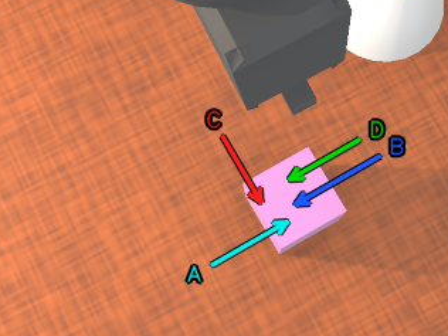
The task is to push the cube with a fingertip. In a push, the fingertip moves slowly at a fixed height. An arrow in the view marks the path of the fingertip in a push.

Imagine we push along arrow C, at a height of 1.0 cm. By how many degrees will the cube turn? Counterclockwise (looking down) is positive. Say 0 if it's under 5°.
36
